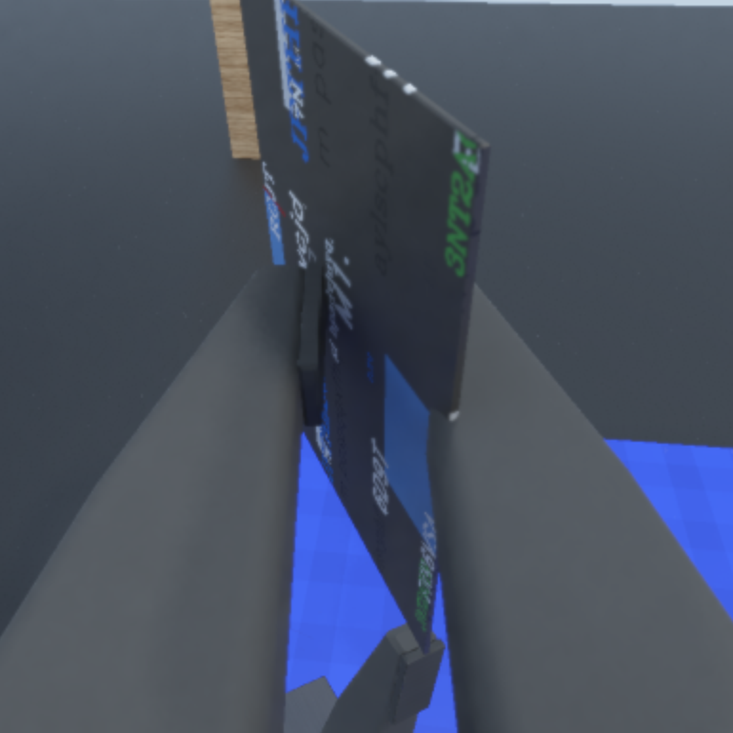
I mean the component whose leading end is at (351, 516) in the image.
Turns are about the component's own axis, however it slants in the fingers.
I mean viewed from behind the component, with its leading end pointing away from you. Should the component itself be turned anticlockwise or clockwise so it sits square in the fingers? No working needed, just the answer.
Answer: Clockwise

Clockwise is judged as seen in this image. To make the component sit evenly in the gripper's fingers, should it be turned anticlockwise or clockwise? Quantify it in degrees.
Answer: 25° clockwise
